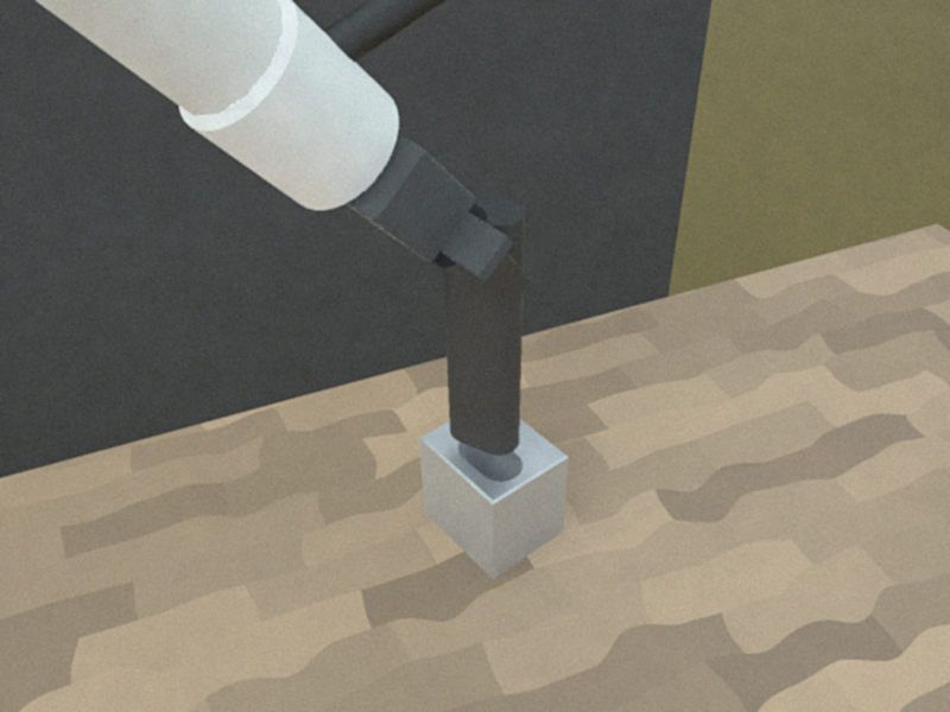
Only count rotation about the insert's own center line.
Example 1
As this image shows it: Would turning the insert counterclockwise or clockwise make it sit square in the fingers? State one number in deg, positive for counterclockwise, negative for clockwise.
-21

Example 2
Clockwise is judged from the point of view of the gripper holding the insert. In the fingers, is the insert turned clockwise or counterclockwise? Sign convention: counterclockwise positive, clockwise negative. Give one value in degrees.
21
